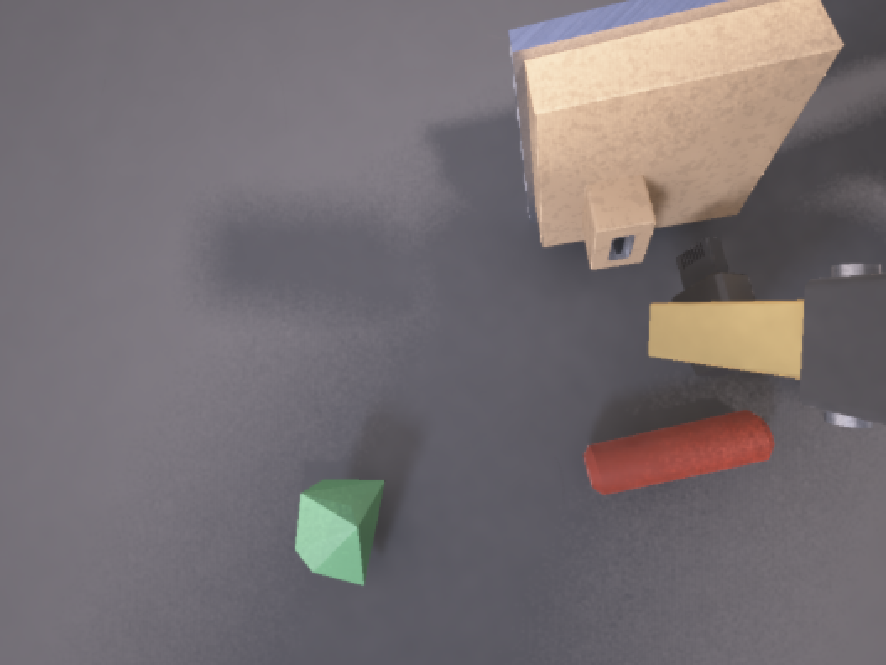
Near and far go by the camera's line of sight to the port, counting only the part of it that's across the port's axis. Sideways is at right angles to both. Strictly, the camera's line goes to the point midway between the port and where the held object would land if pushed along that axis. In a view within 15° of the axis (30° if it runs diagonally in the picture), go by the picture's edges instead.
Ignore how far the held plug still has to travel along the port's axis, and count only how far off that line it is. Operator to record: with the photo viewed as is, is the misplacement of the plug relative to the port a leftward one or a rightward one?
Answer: Rightward
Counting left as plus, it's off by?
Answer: -16.0 mm
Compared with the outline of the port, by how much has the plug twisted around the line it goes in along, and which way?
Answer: Clockwise, 28.3°.
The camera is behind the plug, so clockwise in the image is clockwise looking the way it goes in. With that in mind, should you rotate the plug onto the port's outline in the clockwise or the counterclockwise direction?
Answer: Rotate it in the counterclockwise direction.
